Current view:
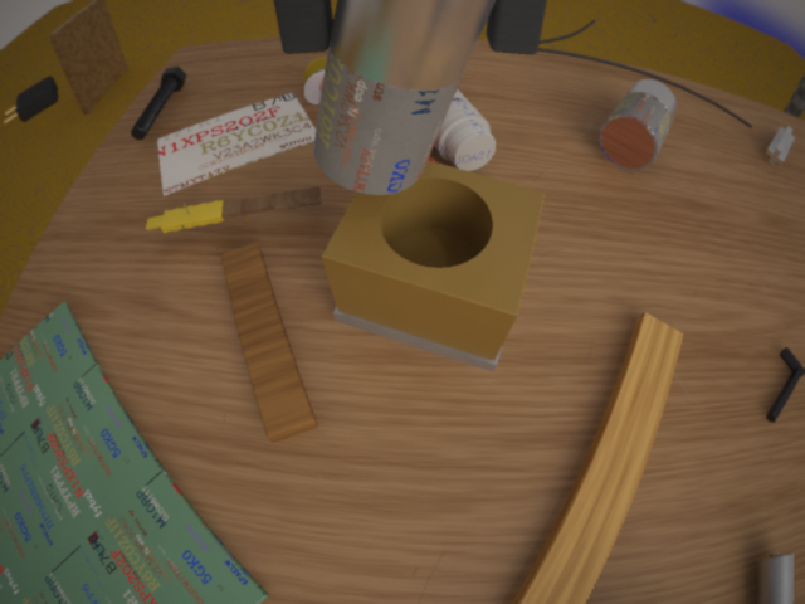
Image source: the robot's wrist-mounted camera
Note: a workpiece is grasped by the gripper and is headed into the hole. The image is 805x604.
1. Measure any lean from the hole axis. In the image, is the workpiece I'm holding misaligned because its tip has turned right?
No
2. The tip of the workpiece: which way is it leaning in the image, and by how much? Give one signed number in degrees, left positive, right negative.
15°
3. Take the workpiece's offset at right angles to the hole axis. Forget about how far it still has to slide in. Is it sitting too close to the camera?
No
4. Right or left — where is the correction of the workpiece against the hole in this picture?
Right
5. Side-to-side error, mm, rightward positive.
-19.5 mm
